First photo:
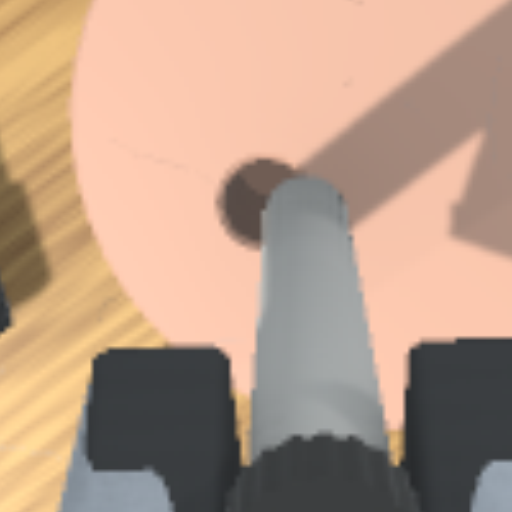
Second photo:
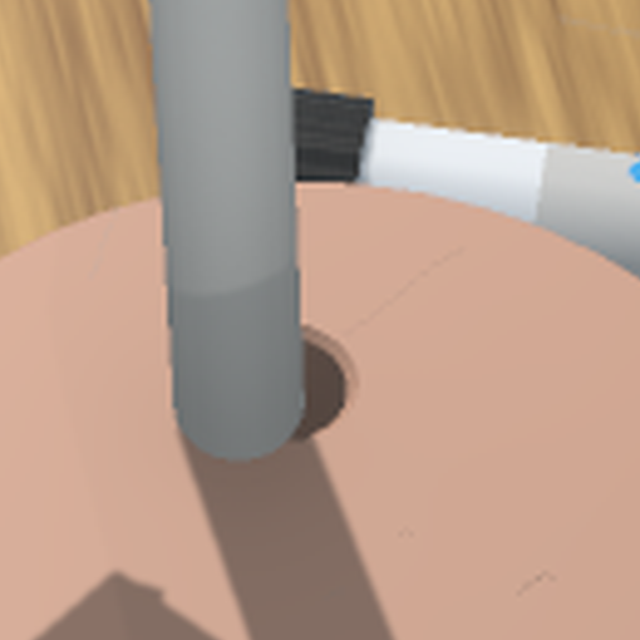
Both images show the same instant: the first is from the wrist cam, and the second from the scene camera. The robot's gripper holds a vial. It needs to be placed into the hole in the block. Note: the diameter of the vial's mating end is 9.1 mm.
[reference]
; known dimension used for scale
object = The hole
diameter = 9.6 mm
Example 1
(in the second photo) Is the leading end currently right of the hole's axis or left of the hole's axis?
Left

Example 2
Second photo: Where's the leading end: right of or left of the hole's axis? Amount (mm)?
2.6 mm left

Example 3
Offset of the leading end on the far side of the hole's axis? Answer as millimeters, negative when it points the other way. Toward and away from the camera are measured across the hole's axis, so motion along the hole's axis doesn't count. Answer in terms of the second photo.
-3.7

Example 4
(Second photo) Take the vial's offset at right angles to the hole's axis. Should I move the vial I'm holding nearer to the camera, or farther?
I should move it farther.

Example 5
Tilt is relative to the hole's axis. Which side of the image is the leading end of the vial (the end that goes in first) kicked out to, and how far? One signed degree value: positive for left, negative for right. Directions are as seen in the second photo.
-4°

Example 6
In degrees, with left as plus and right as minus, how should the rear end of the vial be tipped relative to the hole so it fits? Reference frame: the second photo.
-4°

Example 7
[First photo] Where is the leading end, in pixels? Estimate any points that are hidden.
(306, 214)

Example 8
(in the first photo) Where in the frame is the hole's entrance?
(266, 202)

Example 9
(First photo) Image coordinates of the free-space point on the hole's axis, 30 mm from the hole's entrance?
(255, 257)

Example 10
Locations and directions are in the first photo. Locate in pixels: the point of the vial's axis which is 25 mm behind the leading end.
(309, 279)

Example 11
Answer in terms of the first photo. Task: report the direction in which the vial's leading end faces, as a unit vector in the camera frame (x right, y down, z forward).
[0.00, -0.44, 0.90]

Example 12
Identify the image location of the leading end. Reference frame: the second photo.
(239, 415)

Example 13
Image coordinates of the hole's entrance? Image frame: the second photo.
(279, 380)

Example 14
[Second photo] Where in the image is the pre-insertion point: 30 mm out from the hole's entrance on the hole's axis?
(299, 91)

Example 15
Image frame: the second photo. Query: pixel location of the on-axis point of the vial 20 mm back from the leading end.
(229, 221)

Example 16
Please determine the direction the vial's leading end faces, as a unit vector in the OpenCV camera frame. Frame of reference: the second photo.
[0.01, 0.68, 0.73]

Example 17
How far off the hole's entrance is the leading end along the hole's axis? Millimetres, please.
0.5 mm

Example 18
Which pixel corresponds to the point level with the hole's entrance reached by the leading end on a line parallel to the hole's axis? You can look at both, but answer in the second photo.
(239, 419)

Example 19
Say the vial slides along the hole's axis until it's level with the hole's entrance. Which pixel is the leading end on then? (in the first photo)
(306, 213)

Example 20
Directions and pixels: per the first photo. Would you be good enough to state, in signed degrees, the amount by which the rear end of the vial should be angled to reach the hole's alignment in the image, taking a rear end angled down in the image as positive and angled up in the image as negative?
-4°

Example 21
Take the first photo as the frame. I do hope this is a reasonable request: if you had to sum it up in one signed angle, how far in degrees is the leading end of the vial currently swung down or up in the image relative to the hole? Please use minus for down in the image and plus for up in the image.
+4°
